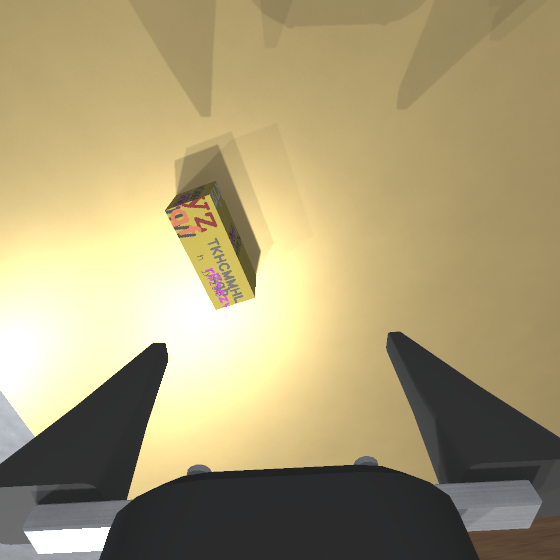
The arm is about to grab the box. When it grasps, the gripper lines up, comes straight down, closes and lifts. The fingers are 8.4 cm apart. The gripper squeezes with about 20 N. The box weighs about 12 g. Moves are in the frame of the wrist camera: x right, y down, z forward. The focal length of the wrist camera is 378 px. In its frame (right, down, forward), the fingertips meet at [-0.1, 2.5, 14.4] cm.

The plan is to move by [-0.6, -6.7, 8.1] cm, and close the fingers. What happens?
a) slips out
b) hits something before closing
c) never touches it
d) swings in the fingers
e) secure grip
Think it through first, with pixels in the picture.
Open fingertips: [197, 212] and [337, 207]
Their height above the table: 0.2 cm
Way in: a finger hits the box at [189, 235].
Answer: b
